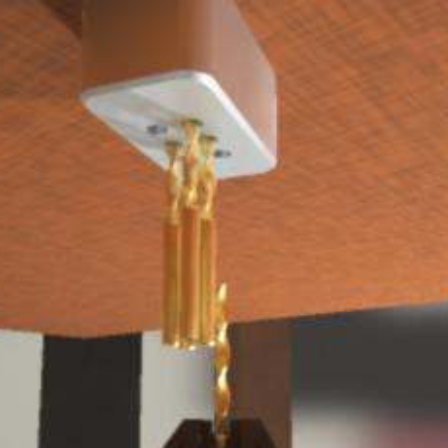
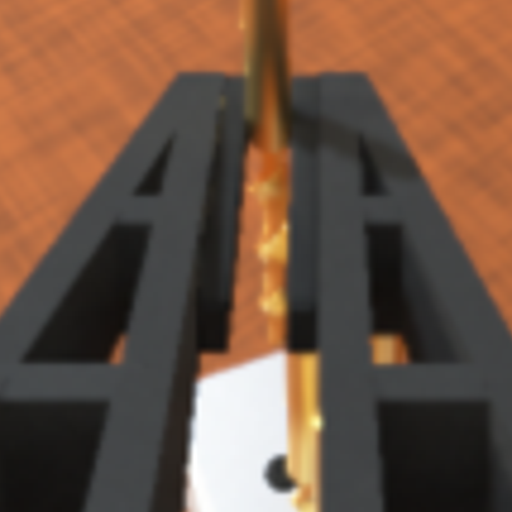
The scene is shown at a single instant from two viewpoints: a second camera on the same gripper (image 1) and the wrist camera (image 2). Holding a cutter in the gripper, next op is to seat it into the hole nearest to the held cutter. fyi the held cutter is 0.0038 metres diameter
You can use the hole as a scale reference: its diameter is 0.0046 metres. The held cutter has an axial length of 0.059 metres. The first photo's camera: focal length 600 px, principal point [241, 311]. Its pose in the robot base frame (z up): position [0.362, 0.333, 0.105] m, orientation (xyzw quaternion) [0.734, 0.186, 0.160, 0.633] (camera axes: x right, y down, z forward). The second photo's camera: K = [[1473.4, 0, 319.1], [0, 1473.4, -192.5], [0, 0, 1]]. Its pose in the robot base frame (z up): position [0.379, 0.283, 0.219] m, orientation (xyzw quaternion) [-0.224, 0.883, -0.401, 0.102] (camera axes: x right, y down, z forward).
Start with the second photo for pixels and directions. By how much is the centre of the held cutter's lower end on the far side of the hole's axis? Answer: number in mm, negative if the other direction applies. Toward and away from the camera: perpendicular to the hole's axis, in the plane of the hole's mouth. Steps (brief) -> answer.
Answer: The second photo: leading end at [277, 330], hole at [283, 473]
The first photo: leading end at [221, 285], hole at [221, 154]
Let g be the gap along the axis, d the offset away from the second photo's camera, and s the offset to the right in the second photo
s ≈ -0.1 mm
In the second photo it looks 13.4 mm out along the axis: 0.42 g + 0.91 d = 13.4
In the first photo it looks 28.3 mm out along the axis: 0.92 g + 0.39 d + 0.03 s = 28.3
Solving: g = 30.5 mm, d = 0.7 mm
So: 0.7
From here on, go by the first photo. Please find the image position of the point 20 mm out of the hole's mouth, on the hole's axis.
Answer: [221, 239]
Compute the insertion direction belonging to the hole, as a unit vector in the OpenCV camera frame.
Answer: [0.00, -0.99, 0.15]
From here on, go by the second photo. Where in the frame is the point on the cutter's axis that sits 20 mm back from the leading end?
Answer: [273, 219]
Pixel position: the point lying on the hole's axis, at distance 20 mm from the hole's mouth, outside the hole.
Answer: [280, 387]
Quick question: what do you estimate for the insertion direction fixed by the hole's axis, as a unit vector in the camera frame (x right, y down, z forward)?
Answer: [0.00, 0.75, 0.66]
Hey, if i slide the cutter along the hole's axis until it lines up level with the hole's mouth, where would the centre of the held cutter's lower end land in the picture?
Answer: [282, 466]
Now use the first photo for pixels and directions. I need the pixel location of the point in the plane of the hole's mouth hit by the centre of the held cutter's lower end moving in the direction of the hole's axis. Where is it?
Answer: [222, 155]
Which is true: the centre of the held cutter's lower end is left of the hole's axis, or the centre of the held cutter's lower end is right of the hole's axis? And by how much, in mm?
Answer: 0.2 mm right
